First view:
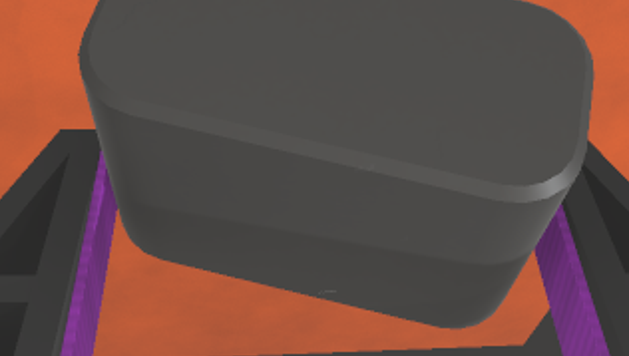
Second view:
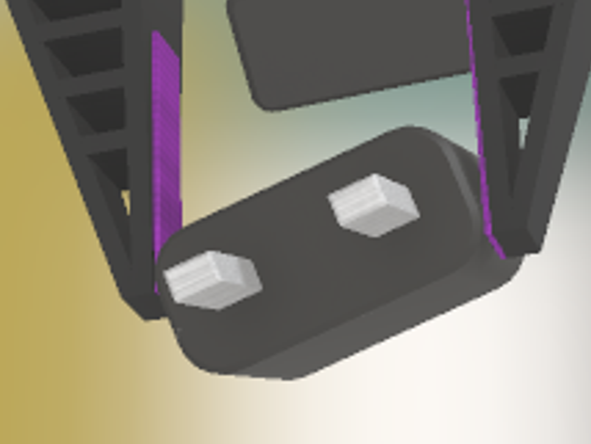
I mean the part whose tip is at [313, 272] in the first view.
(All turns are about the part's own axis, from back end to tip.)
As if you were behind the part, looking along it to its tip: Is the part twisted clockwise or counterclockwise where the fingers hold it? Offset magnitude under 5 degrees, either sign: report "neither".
clockwise
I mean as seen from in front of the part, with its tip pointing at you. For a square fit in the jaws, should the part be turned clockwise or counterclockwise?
clockwise
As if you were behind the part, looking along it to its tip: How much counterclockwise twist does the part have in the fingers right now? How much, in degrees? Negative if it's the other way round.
-14.7
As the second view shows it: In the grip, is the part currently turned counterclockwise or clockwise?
counterclockwise
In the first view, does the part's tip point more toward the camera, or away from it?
away
